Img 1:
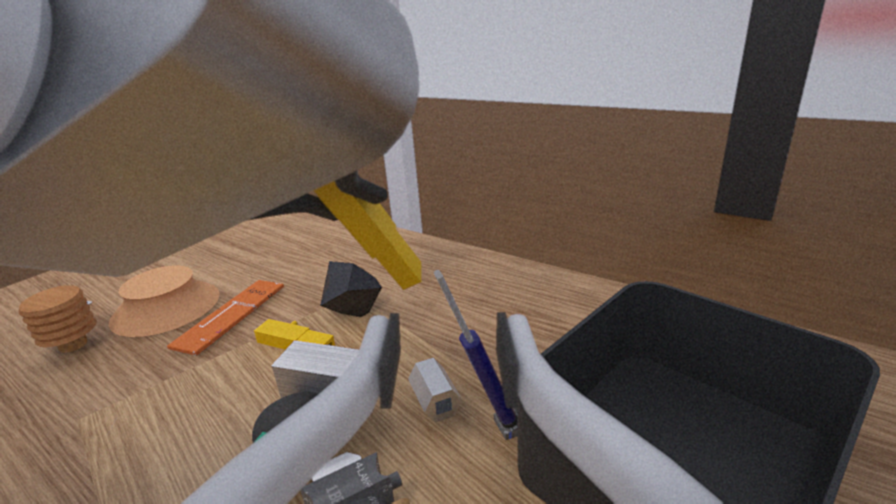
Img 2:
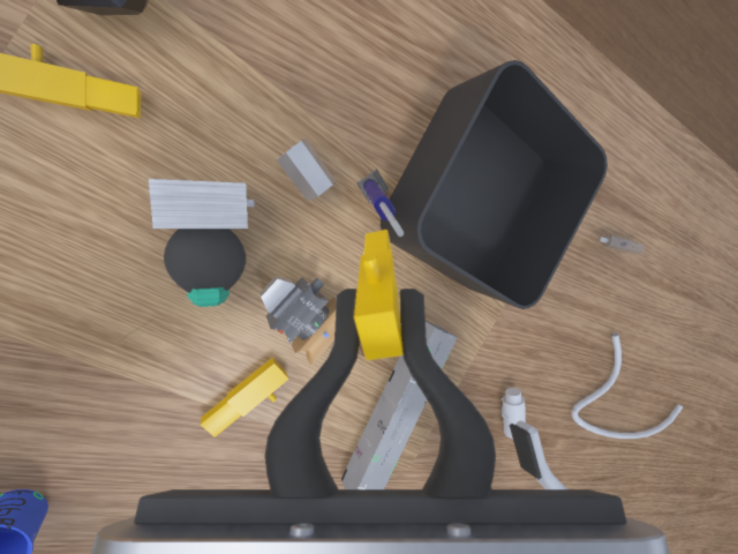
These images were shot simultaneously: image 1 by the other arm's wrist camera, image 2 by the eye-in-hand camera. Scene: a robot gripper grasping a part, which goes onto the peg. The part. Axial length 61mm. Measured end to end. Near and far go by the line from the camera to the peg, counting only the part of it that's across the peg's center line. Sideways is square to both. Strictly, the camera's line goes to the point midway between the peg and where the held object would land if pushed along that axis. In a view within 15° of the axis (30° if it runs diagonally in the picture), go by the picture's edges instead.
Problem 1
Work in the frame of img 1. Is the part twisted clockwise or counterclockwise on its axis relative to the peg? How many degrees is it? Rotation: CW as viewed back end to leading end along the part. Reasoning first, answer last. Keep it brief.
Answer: Across its leading end, its midline runs from (403, 280) to (421, 271)
Matched to the peg, that would run from (403, 282) to (421, 269)
So it's rolled about 20° clockwise
Answer: Clockwise, 20°
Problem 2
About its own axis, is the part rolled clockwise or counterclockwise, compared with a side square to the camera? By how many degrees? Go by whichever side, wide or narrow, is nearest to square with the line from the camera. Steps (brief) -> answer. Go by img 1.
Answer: Across its leading end, its midline runs from (403, 280) to (421, 271)
Square to the camera, that would run from (404, 282) to (420, 269)
So it's rolled about 25° clockwise
Answer: Clockwise, 25°
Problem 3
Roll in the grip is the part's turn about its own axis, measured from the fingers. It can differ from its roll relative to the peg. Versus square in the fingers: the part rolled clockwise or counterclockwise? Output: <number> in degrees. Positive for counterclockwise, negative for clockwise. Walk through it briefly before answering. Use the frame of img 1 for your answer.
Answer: Across its leading end, its midline runs from (403, 280) to (421, 271)
Square in the fingers, that would run from (403, 278) to (421, 273)
So it's rolled about 11° counterclockwise
Answer: 11
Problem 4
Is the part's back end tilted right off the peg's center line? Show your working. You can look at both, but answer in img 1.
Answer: Leading end at (412, 275)
30 mm back along its center line: (373, 228)
If it were straight, that would be at (383, 220)
The difference has a component of 12.4 px left
At about 2.44 px/mm, that's 12.4 / 2.44 = 5.1 mm
Its back end leans asin(5.1 / 30) = 10° that way, so its leading end points right
Answer: No
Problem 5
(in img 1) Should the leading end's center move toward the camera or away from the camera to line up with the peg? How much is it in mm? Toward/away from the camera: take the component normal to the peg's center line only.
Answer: Away, 1.1 mm
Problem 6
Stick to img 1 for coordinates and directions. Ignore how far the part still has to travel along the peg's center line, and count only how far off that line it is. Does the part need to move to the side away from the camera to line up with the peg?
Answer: Yes
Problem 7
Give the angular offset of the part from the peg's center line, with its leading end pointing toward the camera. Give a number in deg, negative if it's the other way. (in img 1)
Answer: -3
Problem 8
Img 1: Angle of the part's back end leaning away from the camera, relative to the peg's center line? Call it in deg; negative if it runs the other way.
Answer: -3
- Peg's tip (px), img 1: (438, 274)
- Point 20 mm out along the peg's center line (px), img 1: (421, 238)
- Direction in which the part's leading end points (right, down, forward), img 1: [0.49, 0.68, 0.55]
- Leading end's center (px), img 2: (379, 246)
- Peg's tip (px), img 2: (397, 228)
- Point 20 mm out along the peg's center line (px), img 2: (406, 242)
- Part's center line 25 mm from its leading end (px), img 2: (379, 275)
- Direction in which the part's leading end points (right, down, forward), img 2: [0.00, -0.50, 0.87]
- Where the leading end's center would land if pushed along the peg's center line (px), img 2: (377, 242)
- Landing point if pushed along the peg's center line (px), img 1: (417, 285)
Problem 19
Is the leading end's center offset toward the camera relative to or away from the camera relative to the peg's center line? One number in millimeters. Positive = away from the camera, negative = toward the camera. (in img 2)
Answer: 1.3
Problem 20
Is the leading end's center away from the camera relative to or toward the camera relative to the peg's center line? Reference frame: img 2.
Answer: Away
